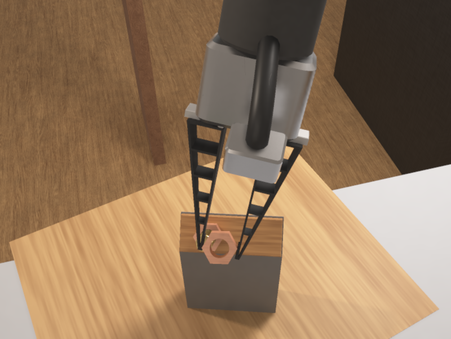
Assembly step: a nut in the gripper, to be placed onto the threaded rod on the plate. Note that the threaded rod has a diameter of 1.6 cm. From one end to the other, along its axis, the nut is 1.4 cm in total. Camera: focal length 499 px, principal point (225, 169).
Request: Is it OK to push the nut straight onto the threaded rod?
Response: No. Shift the nut 17 mm to the left and 2 mm toward the bottom of the picture. Then guide it straight on.

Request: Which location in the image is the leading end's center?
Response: (220, 245)

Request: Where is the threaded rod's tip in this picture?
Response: (204, 243)

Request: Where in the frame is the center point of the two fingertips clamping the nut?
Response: (218, 253)

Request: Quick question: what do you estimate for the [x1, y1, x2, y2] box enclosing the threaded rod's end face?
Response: [196, 235, 211, 251]

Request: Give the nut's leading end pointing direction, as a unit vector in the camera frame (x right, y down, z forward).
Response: [0.06, -0.01, 1.00]

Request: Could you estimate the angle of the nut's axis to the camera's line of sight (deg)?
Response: 10

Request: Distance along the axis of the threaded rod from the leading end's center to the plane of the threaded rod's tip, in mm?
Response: Can't tell exactly when looking along the axis: about 10 to 57 mm. A side view would settle it.

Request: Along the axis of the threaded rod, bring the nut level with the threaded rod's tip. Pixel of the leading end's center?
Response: (222, 241)
